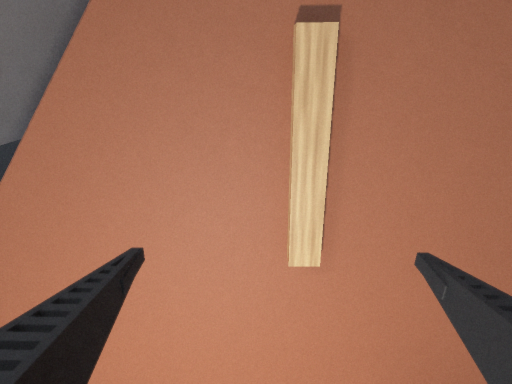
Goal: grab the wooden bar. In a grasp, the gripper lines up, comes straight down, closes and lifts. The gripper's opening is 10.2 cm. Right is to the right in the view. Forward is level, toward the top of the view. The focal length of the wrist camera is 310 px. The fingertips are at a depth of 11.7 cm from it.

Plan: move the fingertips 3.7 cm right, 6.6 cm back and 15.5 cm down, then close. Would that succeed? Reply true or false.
true
